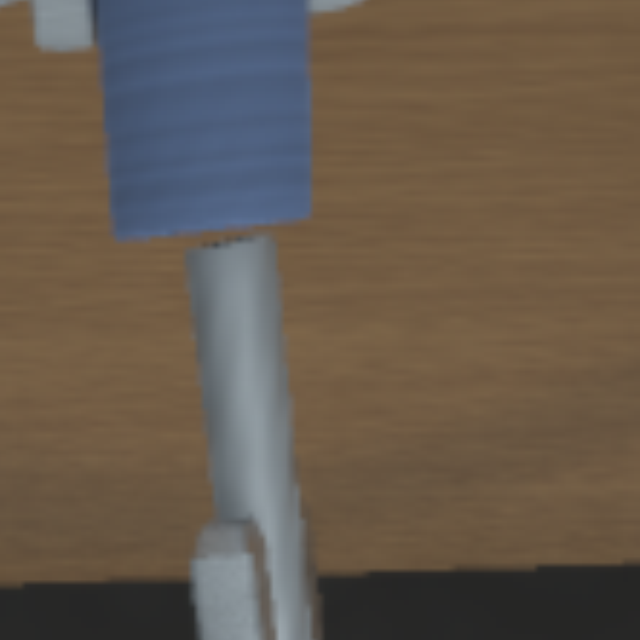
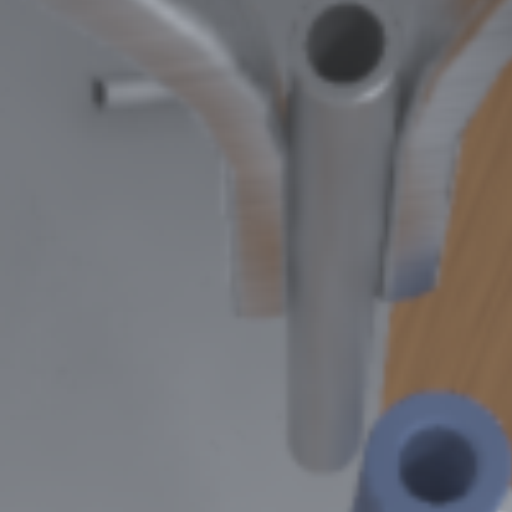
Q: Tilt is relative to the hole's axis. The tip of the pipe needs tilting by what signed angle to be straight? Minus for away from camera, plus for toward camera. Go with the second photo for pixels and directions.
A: +4°
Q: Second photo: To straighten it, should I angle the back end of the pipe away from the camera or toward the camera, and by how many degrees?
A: Away from the camera, 4 degrees
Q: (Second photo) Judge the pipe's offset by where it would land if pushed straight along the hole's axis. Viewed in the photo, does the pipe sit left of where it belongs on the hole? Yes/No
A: Yes
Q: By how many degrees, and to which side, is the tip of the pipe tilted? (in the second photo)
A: 3° to the right
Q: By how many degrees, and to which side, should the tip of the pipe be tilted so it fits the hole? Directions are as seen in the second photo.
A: 3° to the left
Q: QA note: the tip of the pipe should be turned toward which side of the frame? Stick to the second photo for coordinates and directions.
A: Left
